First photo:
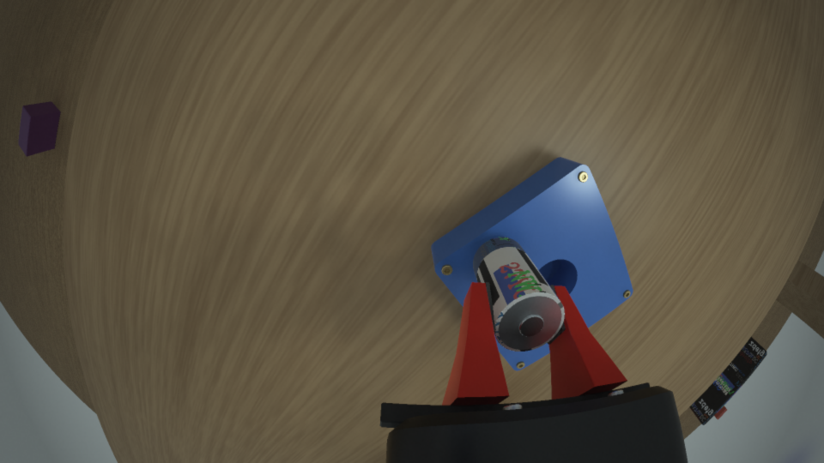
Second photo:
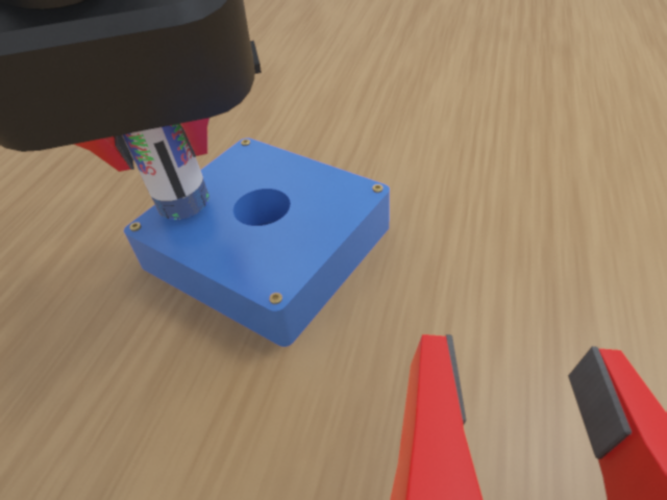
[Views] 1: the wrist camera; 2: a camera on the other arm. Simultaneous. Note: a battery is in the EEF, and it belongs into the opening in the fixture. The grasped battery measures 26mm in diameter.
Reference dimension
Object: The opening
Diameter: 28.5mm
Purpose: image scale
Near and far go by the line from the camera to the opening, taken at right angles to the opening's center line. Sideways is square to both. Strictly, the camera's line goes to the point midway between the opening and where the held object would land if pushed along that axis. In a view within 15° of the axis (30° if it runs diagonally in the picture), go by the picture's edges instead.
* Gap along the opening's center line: 3.3 mm
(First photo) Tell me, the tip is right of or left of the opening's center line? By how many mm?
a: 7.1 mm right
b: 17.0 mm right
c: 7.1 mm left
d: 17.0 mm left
d
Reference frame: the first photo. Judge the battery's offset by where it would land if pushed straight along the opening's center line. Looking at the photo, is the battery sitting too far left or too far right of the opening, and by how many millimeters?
Too far left, 17.0 mm
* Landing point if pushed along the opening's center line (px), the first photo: [497, 258]
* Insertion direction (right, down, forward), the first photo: [-0.02, -0.36, 0.93]
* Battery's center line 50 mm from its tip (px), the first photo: [530, 324]
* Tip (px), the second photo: [183, 202]
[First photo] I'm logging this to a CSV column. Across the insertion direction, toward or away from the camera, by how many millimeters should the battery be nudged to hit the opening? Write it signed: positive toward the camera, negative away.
-34.8
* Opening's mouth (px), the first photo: [554, 282]
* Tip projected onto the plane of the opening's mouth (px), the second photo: [185, 207]
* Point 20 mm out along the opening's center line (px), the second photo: [254, 173]
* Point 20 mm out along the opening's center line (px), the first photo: [570, 302]
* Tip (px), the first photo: [498, 261]
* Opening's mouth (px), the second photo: [261, 206]
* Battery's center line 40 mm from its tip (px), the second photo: [154, 133]
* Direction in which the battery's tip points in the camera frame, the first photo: [0.02, -0.35, 0.94]
